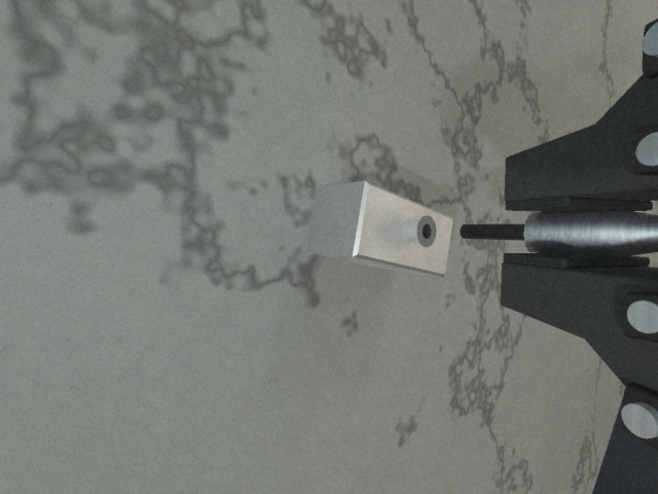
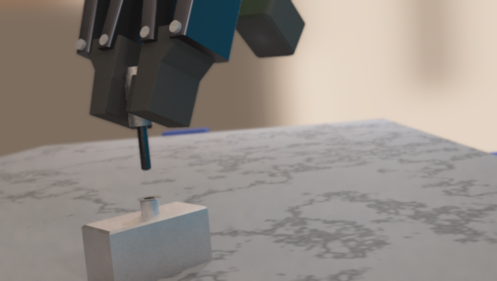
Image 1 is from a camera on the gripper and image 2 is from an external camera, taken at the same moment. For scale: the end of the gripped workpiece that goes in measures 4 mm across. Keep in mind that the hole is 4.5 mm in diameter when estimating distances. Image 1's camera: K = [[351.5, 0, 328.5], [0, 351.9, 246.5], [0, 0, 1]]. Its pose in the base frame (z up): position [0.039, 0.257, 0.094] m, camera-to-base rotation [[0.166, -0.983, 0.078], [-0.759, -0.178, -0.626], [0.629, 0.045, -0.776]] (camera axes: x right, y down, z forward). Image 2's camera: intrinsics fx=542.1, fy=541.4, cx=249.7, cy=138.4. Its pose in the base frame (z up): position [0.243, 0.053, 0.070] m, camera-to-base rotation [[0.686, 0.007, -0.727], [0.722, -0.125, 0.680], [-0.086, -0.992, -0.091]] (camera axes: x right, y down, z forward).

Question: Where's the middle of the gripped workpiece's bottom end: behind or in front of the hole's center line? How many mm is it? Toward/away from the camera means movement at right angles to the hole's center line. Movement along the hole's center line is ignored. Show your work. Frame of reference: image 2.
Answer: Image 2: tip at (146, 169), hole at (149, 198)
Image 1: tip at (462, 231), hole at (426, 231)
Let g be the gap along the axis, d the offset away from image 2's camera, and s the offset to the right in image 2
s ≈ 0.1 mm
In image 2 it looks 11.4 mm out along the axis: 0.98 g + 0.18 d = 11.4
In image 1 it looks -0.1 mm across the axis (down is positive): 0.73 d - 0.69 s = -0.1
Solving: g = 11.6 mm, d = 0.0 mm
Answer: 0.0 mm
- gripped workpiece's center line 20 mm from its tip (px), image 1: (542, 232)
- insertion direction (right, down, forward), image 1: [-0.63, -0.05, 0.78]
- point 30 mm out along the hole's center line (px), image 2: (141, 124)
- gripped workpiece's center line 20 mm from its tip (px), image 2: (141, 120)
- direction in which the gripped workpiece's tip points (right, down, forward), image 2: [0.09, 0.99, 0.09]
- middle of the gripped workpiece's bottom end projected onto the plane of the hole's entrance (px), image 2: (149, 198)
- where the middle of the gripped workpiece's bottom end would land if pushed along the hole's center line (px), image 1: (426, 231)
